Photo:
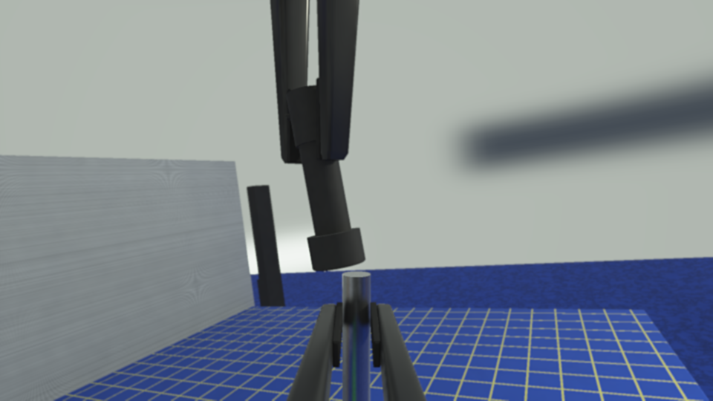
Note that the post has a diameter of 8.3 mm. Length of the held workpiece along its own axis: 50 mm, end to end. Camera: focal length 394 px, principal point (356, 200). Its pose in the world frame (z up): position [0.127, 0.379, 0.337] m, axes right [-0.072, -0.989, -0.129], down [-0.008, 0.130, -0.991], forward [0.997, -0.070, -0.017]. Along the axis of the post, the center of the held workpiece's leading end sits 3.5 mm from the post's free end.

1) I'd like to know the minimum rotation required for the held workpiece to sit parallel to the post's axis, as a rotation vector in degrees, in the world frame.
[10, -3, 0]
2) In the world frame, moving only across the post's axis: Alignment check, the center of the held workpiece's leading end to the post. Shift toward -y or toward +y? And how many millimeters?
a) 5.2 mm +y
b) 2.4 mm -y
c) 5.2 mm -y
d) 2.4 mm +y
c
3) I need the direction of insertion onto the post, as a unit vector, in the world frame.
[0.01, 0.13, -0.99]
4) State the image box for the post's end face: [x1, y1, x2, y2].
[342, 271, 370, 277]
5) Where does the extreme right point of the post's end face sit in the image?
(370, 274)
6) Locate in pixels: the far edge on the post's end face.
(356, 271)
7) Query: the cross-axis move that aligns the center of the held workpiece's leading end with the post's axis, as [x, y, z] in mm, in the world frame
[3.9, -5.2, -0.6]
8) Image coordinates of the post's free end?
(356, 274)
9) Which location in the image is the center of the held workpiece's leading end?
(339, 265)
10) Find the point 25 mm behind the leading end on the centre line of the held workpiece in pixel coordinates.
(323, 178)
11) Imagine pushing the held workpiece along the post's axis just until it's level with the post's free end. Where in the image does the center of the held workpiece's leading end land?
(339, 277)
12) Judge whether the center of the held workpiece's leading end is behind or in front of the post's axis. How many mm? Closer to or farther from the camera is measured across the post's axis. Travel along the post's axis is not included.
4.2 mm in front
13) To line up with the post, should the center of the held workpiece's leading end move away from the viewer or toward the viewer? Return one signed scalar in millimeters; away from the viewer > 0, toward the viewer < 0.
4.2
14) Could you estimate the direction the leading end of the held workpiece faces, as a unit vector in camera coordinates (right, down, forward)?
[0.18, 0.98, -0.01]
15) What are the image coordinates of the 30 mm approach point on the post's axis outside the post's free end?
(356, 172)
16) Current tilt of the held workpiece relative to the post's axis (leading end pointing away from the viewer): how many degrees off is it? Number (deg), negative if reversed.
-2.2
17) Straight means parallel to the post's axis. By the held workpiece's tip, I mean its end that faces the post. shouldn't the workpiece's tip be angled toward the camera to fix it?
no
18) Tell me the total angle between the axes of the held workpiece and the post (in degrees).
10.7
